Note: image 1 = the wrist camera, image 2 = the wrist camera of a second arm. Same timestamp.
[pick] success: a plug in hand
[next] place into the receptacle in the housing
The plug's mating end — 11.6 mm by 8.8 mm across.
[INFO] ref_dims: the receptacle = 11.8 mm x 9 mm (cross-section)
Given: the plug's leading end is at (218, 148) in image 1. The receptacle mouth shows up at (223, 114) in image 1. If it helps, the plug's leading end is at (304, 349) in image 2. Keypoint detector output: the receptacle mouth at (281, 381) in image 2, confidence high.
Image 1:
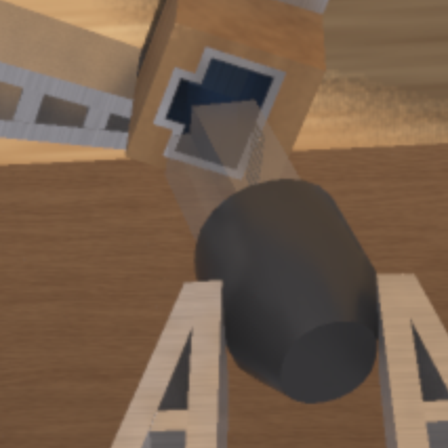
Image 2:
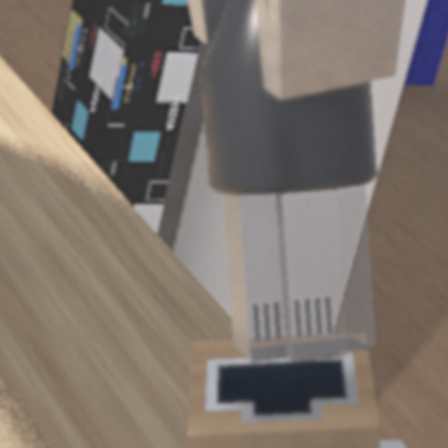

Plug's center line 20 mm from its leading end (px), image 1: (282, 273)
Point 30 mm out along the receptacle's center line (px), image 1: (215, 286)
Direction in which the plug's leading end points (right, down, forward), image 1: [-0.30, -0.50, 0.81]
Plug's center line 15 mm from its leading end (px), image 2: (292, 186)
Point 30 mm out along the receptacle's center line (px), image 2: (264, 77)
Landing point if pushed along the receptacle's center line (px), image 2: (305, 379)
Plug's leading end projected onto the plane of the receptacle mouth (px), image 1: (218, 132)

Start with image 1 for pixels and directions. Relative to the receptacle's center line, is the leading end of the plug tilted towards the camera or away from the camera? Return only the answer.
Towards

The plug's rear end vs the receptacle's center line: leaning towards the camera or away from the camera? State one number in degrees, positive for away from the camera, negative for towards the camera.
5

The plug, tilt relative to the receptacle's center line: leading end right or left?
Left

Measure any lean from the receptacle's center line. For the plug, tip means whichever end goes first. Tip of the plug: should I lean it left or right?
Right.

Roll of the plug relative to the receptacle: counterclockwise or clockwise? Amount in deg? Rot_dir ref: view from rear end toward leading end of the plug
15° counterclockwise

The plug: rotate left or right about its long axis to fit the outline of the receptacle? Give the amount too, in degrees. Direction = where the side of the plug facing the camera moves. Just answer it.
15° right

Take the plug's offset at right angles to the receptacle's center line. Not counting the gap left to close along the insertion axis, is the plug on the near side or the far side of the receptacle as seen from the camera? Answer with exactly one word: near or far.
far

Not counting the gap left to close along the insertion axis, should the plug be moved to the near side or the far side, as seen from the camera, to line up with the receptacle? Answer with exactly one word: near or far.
near
